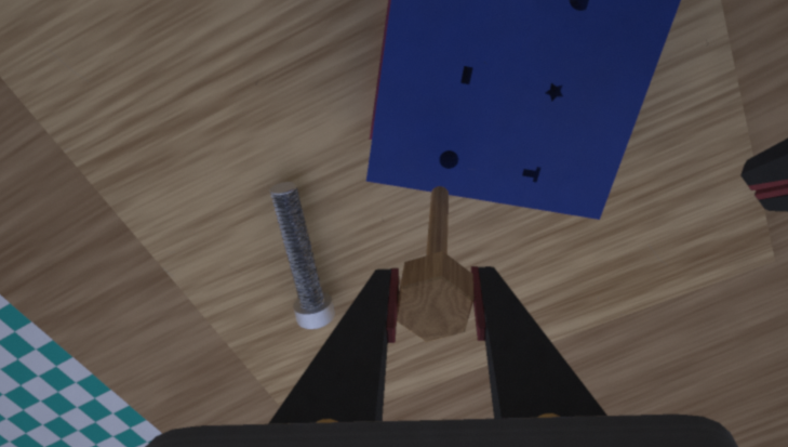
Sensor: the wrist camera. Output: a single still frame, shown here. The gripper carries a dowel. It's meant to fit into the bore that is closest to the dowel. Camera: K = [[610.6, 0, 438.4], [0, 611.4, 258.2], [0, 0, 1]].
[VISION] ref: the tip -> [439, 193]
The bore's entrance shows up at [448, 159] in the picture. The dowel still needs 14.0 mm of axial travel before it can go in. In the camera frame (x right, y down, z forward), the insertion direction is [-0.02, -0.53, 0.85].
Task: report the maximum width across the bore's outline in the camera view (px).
19 px
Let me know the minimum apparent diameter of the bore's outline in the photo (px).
18 px
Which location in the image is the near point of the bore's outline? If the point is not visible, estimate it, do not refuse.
[448, 150]
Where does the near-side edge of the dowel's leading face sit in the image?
[439, 187]
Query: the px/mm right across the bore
2.9
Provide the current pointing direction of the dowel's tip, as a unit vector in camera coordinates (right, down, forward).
[0.02, -0.53, 0.85]
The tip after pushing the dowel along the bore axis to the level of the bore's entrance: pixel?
[439, 176]
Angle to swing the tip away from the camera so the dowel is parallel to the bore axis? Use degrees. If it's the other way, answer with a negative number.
0
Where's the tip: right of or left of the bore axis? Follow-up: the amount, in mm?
left, 3.8 mm
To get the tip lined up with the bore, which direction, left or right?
right
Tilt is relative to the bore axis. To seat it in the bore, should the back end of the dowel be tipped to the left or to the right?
right
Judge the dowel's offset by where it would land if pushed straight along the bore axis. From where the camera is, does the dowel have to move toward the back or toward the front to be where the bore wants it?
front
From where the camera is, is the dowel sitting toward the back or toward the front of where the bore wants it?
back
